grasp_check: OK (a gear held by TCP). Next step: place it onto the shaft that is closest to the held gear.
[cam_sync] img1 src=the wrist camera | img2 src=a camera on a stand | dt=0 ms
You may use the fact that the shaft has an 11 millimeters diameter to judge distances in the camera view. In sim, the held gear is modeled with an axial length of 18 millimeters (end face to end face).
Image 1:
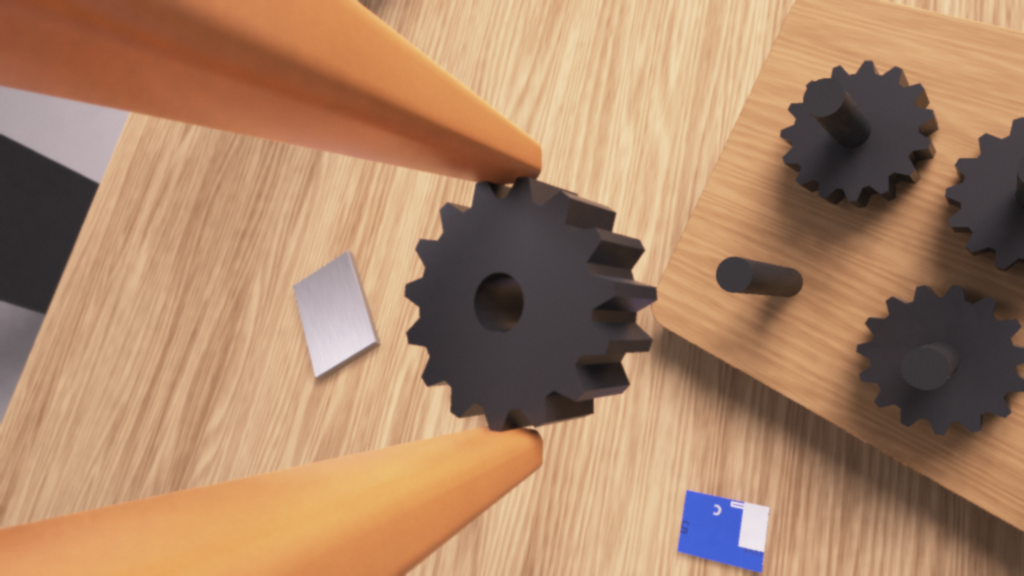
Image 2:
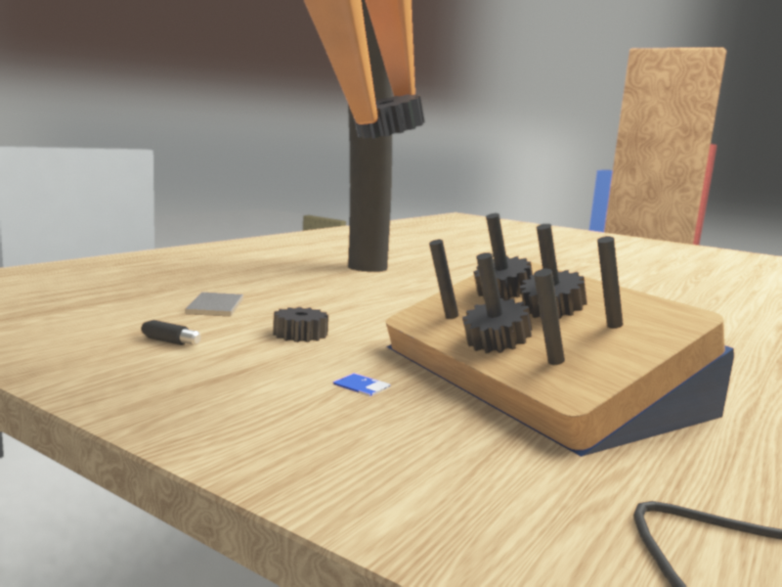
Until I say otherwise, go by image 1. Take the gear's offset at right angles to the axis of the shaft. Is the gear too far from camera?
Yes
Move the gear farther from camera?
No
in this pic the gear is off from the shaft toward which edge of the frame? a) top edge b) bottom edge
b
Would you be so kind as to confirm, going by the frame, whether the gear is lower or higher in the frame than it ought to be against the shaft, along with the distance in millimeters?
Lower, 11.0 mm
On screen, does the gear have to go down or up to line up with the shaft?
Up
